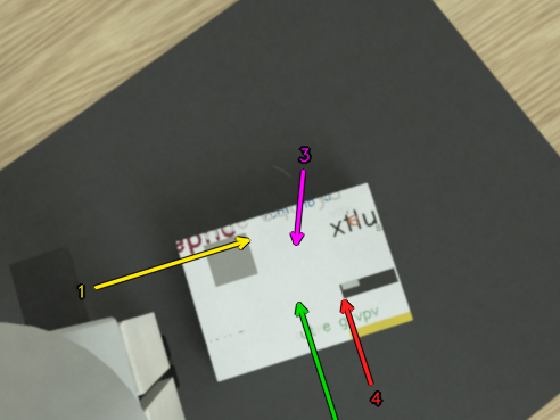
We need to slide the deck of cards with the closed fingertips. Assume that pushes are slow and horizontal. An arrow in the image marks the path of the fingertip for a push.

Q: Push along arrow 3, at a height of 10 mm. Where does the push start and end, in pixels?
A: From (303, 170) to (296, 243)

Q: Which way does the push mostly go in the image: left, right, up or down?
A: down

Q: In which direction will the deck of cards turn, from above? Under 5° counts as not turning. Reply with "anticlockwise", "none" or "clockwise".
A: none
